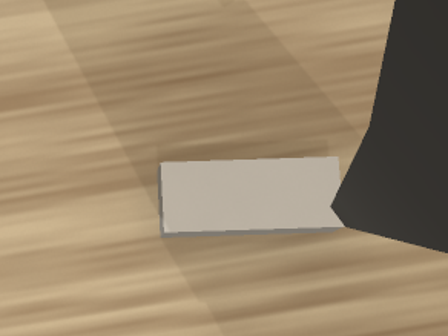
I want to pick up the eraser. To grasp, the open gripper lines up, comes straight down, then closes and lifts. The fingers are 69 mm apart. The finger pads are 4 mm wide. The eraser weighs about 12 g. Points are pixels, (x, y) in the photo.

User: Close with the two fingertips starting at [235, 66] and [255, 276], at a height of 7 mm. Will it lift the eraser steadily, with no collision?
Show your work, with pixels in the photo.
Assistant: Way in: clear.
The fingers overlap it by 5 mm from their tips.
Width at the pads: 21 mm
Once gripped, the pads press on it head-on.
Weight: about 12 g
Center of mass: [247, 197], 0 mm horizontally from the middle of where it's gripped
The pads can hold that.
Answer: Yes
